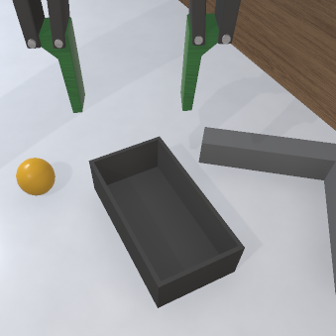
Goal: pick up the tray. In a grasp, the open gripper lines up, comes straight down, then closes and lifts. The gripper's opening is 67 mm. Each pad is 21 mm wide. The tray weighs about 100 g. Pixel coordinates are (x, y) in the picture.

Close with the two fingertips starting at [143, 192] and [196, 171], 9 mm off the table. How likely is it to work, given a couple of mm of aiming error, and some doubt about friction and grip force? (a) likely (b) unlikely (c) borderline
a
